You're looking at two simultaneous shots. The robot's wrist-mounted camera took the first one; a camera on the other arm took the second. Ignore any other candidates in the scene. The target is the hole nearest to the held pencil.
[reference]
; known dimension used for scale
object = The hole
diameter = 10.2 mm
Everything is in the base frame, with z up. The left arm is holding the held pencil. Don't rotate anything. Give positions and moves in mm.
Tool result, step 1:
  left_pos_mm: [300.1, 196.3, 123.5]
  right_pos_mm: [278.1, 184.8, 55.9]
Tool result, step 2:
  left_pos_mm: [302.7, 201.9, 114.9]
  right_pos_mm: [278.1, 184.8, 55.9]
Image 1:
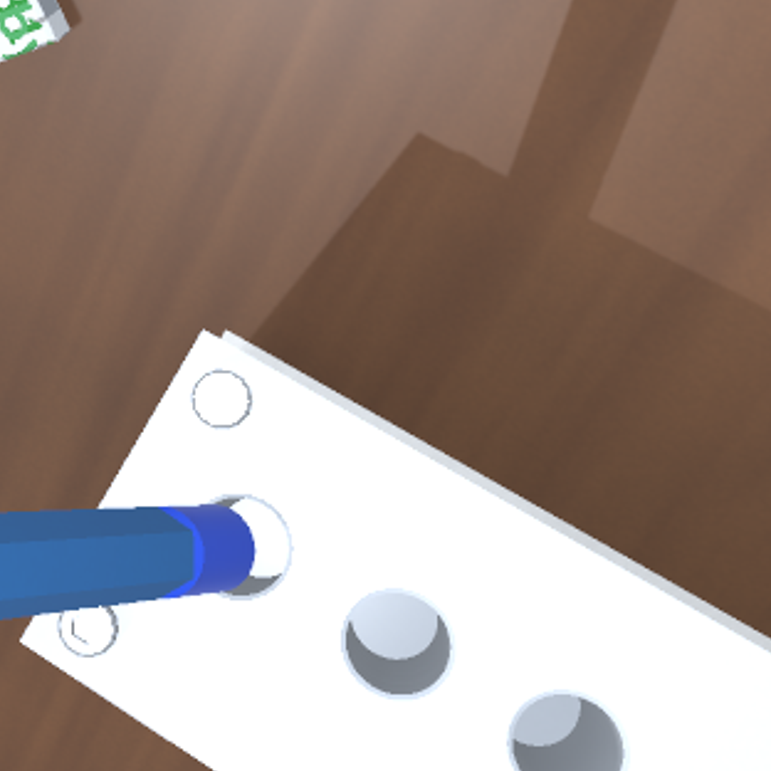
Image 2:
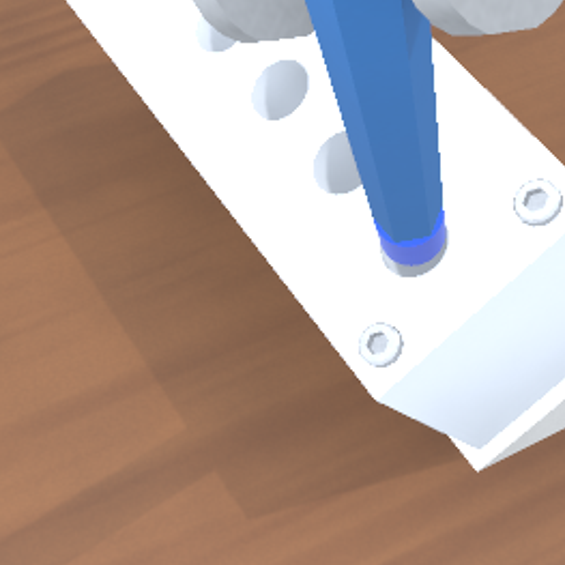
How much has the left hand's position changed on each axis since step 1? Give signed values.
[2.6, 5.6, -8.6]
